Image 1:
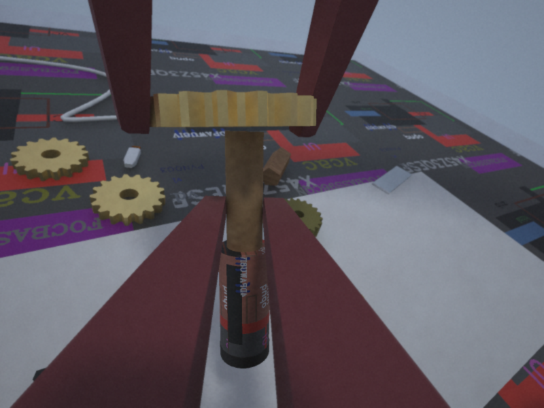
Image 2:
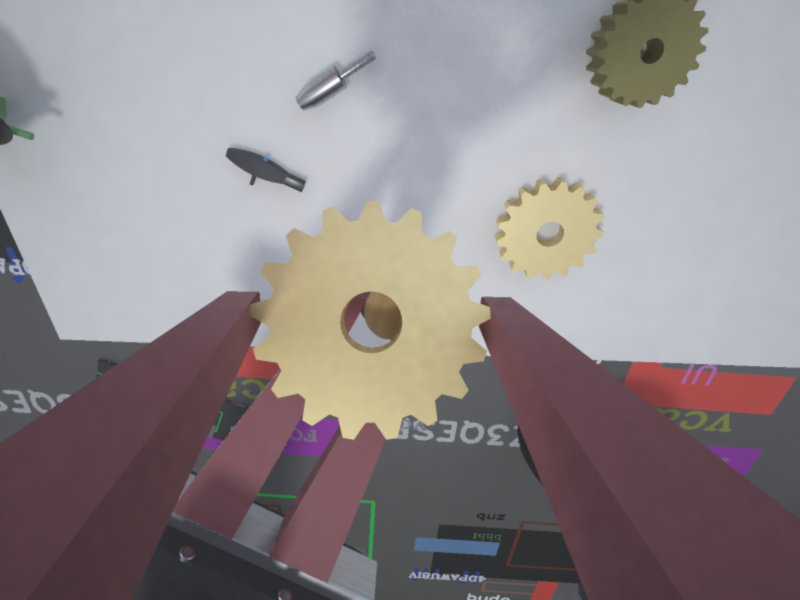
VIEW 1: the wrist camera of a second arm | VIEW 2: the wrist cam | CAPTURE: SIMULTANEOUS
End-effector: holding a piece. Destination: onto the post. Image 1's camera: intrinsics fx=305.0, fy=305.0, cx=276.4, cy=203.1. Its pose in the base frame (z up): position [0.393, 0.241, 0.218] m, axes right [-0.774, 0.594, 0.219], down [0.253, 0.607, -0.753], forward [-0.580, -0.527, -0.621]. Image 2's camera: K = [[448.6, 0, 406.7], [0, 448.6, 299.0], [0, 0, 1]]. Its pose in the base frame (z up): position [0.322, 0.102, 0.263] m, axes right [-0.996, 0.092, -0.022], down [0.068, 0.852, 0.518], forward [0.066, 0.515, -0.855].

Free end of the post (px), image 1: (244,131)
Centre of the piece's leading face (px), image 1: (234,126)
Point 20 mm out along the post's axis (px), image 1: (244,70)
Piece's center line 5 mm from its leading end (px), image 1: (233,111)
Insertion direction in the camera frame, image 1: [-0.02, 0.97, 0.24]
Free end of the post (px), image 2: (391,312)
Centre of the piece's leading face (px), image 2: (372,318)
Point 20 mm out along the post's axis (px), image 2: (394,322)
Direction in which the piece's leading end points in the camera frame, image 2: [-0.04, -0.05, 1.00]
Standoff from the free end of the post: 1.6 mm
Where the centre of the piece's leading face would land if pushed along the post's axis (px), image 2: (372,318)
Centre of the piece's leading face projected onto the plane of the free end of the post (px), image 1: (234,131)

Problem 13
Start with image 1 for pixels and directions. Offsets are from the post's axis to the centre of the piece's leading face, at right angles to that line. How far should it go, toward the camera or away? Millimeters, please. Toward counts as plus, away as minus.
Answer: -3.3 mm

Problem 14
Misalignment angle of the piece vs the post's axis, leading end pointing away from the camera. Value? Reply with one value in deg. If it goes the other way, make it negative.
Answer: 0

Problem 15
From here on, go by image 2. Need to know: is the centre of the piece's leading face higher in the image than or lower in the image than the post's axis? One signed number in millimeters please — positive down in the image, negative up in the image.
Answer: 1.3

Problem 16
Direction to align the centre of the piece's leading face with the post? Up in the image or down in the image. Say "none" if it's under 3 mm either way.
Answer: none
